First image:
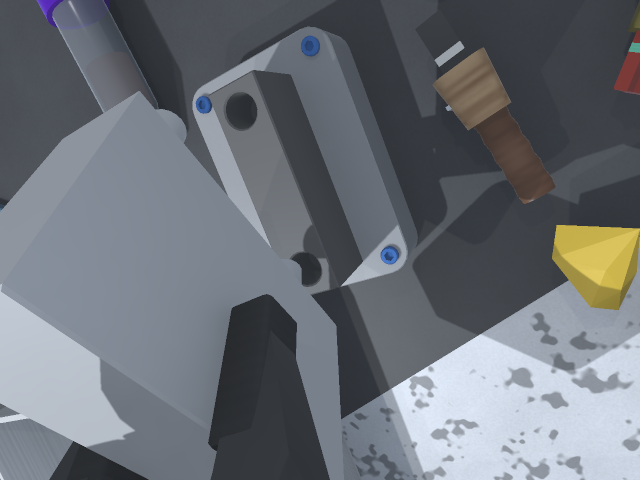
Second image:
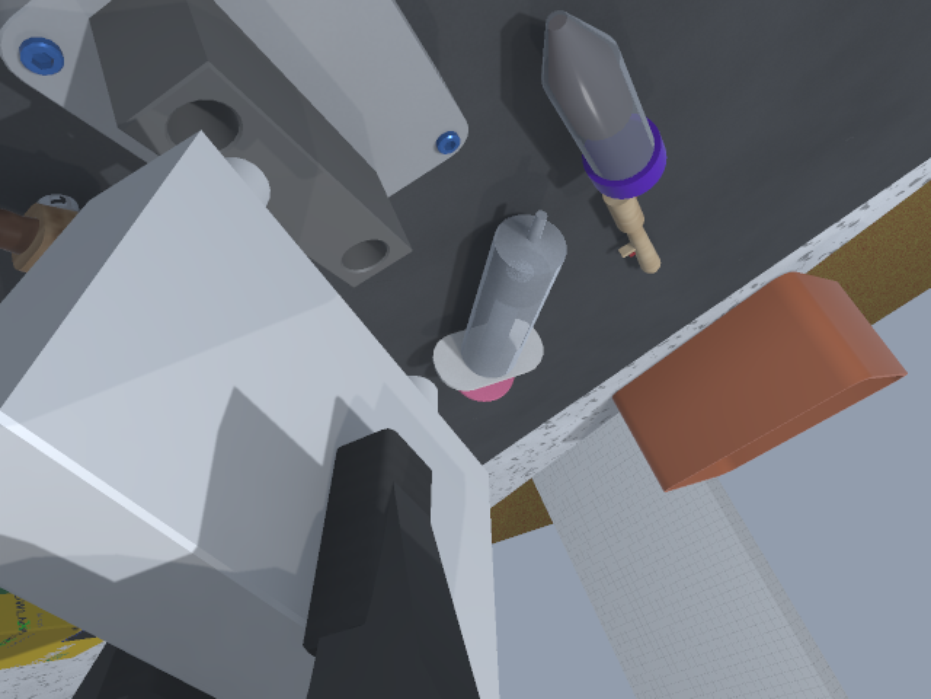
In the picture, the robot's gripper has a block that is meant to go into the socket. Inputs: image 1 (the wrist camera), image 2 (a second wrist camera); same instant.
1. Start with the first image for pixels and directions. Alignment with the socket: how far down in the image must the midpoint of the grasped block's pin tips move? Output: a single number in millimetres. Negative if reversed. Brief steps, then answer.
Leading end at [232, 207], socket at [273, 191]
Gap along the axis ≈ 19.0 mm
Pushed straight in, it lands at [273, 191]
Its miss has a component of 0.1 px up in the image
Scale that way ≈ 3.98 px/mm
Offset = 0.1 / 3.98 = 0.0 mm
Answer: 0.0
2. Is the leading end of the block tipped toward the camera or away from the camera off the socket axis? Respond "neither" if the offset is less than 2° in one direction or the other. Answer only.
Away
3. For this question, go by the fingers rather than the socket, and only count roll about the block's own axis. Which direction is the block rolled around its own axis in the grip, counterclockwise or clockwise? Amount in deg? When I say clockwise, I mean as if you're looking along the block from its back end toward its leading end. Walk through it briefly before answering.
Across its leading end, its midline runs from [151, 110] to [293, 278]
Square in the fingers, that would run from [151, 110] to [293, 278]
So it's rolled about 0°
Answer: 0°
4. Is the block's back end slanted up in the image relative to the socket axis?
No
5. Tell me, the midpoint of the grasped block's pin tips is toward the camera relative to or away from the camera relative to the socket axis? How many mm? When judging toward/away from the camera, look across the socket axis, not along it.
Away, 0.1 mm
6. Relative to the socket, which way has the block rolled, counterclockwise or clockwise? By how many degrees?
Counterclockwise, 1°
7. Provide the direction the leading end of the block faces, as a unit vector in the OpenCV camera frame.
[-0.01, -0.65, 0.76]
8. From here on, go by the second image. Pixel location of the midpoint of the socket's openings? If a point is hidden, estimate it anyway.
[299, 205]
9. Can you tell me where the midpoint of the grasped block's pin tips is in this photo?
[337, 300]
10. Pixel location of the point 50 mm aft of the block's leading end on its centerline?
[264, 627]
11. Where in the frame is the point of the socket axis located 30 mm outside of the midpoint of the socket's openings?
[361, 362]
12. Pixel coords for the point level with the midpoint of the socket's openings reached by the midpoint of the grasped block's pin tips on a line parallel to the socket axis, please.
[300, 204]
